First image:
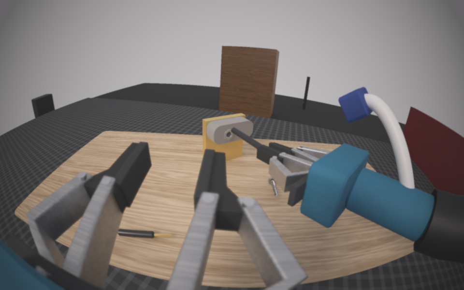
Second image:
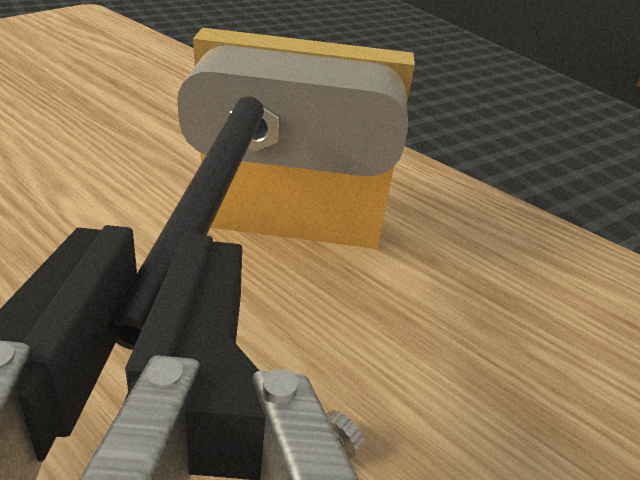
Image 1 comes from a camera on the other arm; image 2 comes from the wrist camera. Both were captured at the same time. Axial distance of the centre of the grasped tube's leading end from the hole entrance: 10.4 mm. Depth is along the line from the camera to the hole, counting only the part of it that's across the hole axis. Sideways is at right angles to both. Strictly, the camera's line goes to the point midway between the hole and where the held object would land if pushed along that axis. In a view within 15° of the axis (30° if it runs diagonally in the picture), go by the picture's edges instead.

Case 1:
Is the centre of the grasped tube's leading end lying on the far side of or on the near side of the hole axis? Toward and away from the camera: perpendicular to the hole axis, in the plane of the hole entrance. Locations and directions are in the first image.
near side
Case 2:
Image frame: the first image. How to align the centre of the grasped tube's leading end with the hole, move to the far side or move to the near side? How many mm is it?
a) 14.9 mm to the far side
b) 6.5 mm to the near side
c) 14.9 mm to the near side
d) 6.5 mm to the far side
d
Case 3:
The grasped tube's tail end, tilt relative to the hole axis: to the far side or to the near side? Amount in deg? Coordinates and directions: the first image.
near side, 1°
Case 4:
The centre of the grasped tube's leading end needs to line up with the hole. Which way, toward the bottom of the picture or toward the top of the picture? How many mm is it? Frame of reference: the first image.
down, 9.9 mm
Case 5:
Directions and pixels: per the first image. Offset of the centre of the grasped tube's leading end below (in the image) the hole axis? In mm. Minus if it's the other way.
-9.9
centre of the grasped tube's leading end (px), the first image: (233, 130)
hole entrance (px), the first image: (229, 134)
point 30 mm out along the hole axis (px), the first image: (240, 142)
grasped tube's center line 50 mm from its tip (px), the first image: (253, 143)
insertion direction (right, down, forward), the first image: [-0.56, -0.40, 0.72]
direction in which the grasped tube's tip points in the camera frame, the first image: [-0.54, -0.40, 0.74]
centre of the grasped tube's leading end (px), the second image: (249, 109)
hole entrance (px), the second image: (254, 128)
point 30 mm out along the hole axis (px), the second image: (234, 175)
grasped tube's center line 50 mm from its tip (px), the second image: (201, 202)
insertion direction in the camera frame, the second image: [0.09, -0.62, 0.78]
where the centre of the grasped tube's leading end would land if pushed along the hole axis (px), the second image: (256, 95)
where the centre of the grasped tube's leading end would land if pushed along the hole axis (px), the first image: (229, 127)
